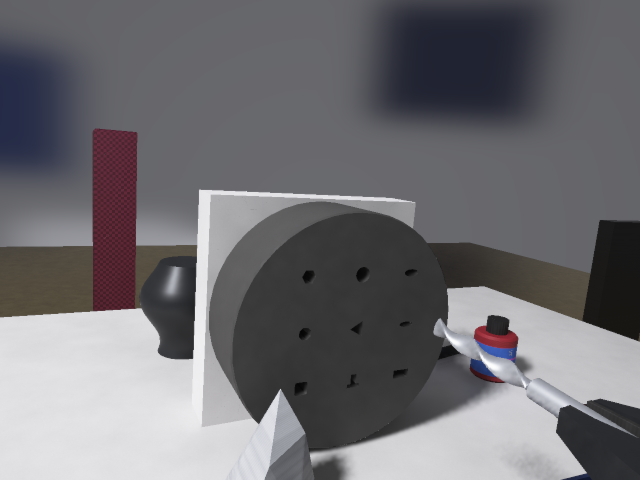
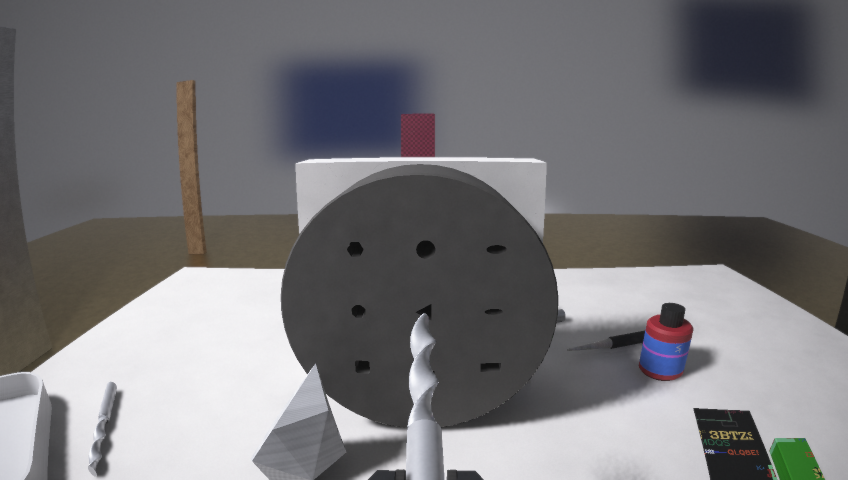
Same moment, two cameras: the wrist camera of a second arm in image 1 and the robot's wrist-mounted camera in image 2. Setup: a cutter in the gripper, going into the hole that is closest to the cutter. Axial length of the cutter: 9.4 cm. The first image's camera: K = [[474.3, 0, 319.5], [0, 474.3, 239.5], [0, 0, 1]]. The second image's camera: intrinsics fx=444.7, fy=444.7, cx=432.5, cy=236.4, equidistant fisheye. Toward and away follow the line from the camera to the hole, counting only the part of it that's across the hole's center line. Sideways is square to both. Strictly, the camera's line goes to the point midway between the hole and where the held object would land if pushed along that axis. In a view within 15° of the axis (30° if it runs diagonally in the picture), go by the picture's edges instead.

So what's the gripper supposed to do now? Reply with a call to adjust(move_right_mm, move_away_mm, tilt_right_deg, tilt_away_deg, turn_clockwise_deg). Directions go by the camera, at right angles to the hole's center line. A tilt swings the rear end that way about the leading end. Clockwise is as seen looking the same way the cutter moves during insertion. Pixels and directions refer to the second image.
adjust(-0.5, -7.4, -2, -5, 0)
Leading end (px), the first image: (437, 326)
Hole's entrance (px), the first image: (363, 274)
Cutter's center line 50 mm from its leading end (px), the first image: (528, 384)
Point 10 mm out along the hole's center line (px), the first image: (372, 279)
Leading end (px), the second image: (423, 323)
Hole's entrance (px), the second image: (425, 249)
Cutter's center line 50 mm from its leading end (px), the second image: (424, 424)
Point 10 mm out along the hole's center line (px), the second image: (425, 255)
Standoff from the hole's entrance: 0.0671 m
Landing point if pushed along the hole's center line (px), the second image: (426, 264)
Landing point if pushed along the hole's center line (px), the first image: (362, 287)
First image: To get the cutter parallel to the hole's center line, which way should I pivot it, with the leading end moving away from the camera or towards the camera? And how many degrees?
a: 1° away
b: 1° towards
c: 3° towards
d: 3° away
d
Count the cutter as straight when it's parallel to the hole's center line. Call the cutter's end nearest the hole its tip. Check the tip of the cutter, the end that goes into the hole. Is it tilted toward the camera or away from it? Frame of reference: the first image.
Toward the camera
